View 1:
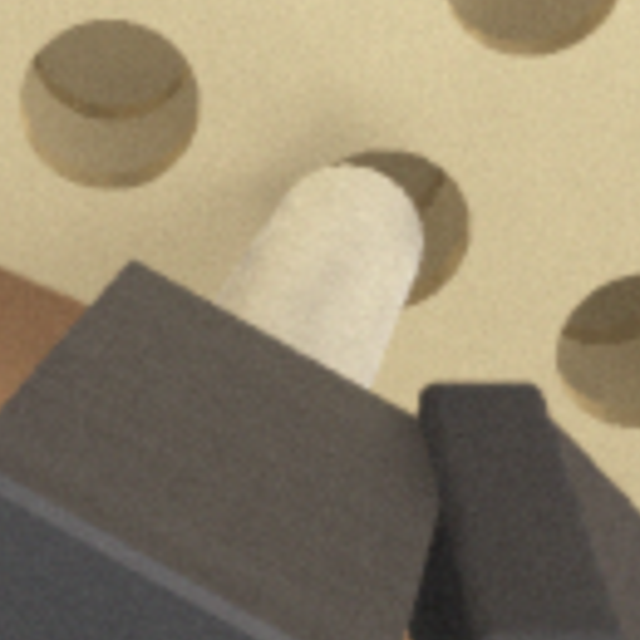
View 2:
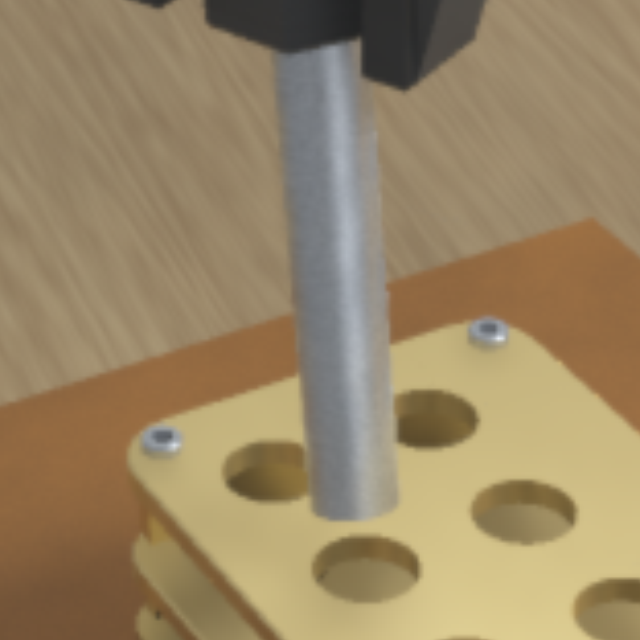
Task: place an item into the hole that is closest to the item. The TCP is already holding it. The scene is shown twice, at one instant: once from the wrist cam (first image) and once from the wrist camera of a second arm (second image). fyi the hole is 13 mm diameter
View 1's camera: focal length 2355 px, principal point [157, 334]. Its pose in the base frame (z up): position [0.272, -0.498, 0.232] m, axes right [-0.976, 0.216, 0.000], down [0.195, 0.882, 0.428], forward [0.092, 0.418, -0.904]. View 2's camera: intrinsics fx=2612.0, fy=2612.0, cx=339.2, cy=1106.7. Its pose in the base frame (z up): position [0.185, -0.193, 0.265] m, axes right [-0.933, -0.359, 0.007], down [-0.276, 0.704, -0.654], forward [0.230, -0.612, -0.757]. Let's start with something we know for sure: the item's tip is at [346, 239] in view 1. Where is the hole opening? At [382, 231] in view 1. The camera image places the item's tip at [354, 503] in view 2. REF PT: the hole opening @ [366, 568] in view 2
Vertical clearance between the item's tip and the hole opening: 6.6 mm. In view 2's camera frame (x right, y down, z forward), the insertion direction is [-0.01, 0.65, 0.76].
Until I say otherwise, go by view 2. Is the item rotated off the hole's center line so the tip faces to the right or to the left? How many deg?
Right, 5°
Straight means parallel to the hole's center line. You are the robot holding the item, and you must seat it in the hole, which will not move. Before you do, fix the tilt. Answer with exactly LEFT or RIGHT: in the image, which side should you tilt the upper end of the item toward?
RIGHT
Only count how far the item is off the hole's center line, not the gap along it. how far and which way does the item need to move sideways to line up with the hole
1.5 mm right
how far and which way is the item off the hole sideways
1.5 mm left
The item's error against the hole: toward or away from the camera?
Away
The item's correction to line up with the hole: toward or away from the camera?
Toward
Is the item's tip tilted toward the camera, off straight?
Yes.
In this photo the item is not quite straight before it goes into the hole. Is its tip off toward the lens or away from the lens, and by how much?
Toward the lens, 14°
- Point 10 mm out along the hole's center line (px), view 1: [394, 287]
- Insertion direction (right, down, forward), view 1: [0.00, -0.43, 0.90]
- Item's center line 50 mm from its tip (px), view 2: [321, 57]
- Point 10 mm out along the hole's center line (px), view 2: [367, 498]
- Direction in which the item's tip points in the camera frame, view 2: [0.07, 0.82, 0.57]
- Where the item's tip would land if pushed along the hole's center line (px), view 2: [354, 549]
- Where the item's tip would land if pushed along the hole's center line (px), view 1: [340, 204]
